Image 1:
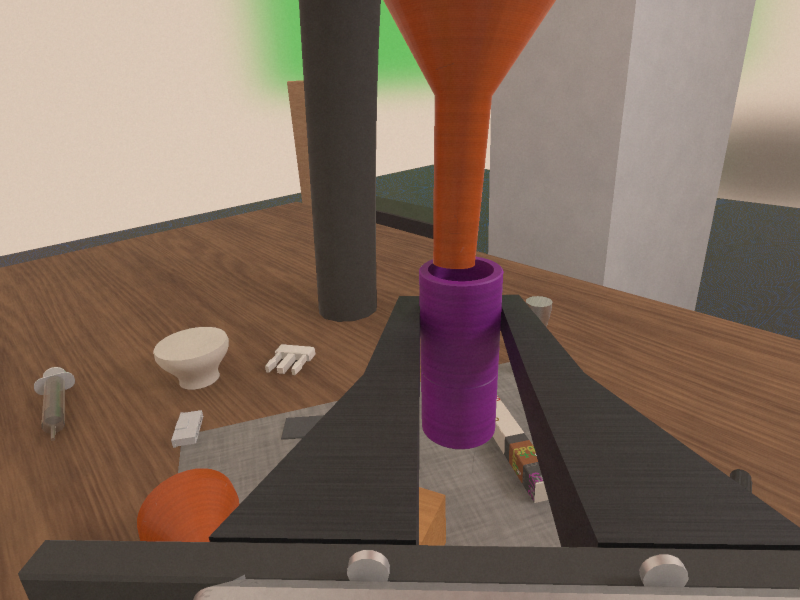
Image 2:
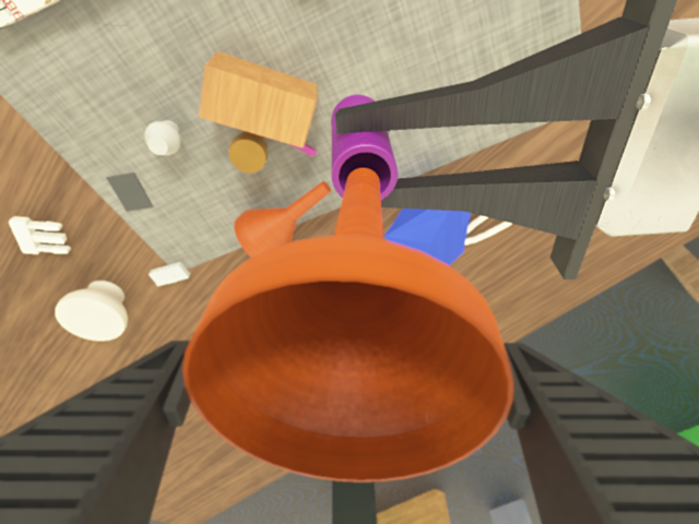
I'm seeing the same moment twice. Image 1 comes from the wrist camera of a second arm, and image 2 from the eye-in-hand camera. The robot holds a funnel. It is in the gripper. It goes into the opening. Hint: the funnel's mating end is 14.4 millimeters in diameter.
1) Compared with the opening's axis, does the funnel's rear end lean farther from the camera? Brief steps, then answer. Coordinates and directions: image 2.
If it were straight, the funnel would be seen about 28° from end-on
It's seen about 26° from end-on
Its rear end leans 28 - 26 = 2° closer to the camera, so its tip points farther from the camera
So: No
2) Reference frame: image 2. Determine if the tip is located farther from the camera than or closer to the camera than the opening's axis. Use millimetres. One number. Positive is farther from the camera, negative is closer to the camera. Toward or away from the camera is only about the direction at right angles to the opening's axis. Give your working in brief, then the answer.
Image 2: tip at [363, 183], opening at [364, 176]
Image 1: tip at [453, 263], opening at [460, 268]
Let g be the gap along the axis, d the offset away from image 2's camera, and s the offset to the right in image 2
s ≈ -0.9 mm
In image 2 it looks 2.2 mm out along the axis: 0.46 g + 0.89 d + 0.01 s = 2.2
In image 1 it looks 1.5 mm out along the axis: 0.93 g - 0.05 d - 0.35 s = 1.5
Solving: g = 1.4 mm, d = 1.8 mm
So: 1.8
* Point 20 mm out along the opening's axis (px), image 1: [461, 197]
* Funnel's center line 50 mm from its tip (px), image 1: [464, 67]
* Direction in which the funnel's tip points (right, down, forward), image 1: [-0.02, 0.95, 0.31]
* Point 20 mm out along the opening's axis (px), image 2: [369, 207]
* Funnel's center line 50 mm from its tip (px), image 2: [355, 271]
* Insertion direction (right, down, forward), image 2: [-0.04, -0.63, 0.78]
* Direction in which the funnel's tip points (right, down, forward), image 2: [0.06, -0.59, 0.80]
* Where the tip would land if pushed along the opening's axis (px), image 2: [362, 181]
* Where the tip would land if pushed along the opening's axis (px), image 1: [453, 268]
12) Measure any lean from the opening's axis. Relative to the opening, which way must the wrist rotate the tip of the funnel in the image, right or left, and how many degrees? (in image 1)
Right, 2 degrees
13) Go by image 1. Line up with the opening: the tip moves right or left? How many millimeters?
Right, 1.9 mm
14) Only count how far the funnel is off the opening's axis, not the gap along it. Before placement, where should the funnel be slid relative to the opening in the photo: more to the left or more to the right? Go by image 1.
It should be slid more to the right.
